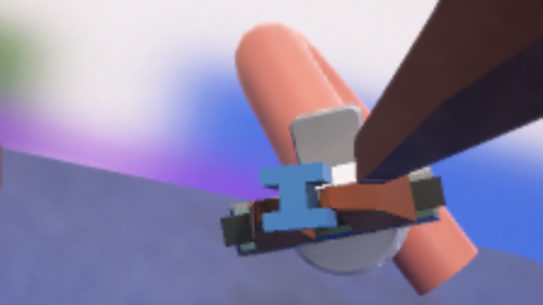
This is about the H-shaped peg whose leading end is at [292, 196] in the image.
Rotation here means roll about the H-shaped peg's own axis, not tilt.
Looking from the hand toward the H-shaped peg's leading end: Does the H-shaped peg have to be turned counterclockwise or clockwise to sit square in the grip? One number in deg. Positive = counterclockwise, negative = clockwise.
-6
